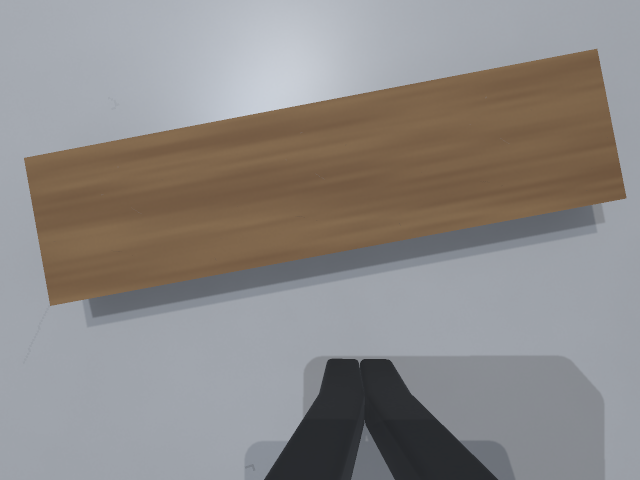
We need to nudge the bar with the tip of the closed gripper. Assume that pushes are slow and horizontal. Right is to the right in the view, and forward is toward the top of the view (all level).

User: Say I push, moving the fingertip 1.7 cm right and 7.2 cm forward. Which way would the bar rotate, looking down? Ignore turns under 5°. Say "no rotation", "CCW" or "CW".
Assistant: CCW

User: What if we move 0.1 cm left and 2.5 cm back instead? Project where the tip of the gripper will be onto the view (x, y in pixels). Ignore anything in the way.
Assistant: (355, 461)
